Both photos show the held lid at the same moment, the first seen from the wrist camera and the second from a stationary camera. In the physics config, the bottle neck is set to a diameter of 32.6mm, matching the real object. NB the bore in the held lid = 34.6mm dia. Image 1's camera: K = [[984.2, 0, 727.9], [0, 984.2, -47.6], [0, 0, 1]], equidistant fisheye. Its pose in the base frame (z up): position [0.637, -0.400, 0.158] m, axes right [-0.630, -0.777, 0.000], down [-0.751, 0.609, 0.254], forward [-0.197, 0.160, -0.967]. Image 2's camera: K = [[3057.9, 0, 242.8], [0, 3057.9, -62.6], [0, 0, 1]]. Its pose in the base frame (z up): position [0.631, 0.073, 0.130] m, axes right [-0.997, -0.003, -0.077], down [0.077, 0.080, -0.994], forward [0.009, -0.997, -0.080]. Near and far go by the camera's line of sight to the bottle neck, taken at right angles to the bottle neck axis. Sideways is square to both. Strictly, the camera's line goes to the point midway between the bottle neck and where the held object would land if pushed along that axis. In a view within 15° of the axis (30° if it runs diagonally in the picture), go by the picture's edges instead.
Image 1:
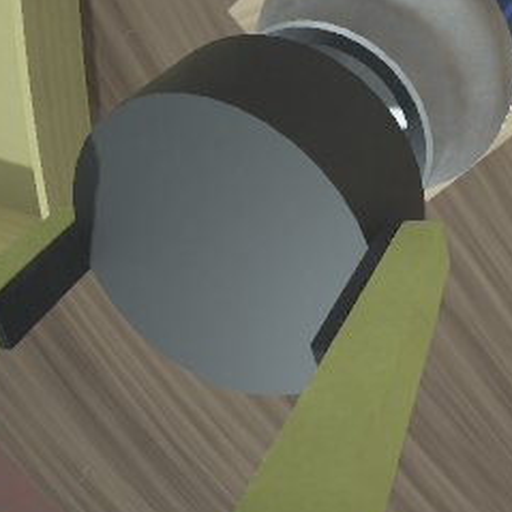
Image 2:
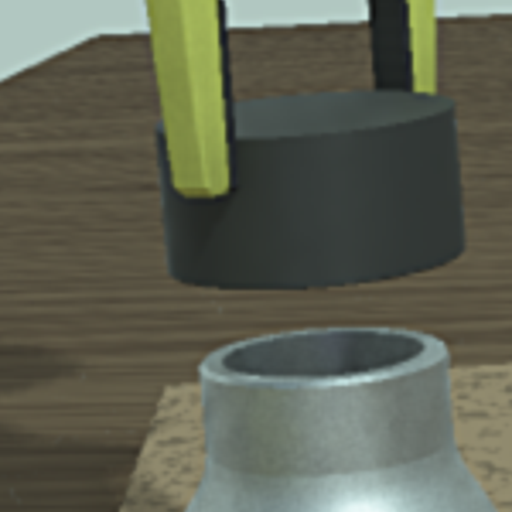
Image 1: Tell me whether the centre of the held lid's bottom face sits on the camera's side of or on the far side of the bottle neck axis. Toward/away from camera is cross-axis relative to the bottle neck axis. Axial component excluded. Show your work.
Image 1: leading end at (281, 179), bottle neck at (319, 134)
Image 2: leading end at (316, 259), bottle neck at (323, 353)
Let g be the gap along the axis, d the offset away from image 1's camera, and s the offset to the right in image 1
s ≈ 0.0 mm
In image 1 it looks 7.7 mm out along the axis: 0.57 g + 0.82 d = 7.7
In image 2 it looks 12.1 mm out along the axis: 0.98 g - 0.21 d + 0.02 s = 12.1
Solving: g = 12.5 mm, d = 0.7 mm
Answer: Far side
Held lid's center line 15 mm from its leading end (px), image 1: (230, 237)
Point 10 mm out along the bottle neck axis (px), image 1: (291, 166)
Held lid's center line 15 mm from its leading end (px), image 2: (307, 146)
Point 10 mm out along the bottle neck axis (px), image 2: (317, 278)
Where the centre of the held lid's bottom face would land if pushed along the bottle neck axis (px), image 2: (324, 354)
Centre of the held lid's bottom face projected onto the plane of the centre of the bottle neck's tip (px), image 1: (317, 137)

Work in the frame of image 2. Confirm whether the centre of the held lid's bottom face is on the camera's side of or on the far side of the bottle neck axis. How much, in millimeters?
Camera's side, 0.7 mm

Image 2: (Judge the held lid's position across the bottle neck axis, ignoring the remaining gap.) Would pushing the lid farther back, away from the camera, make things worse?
No
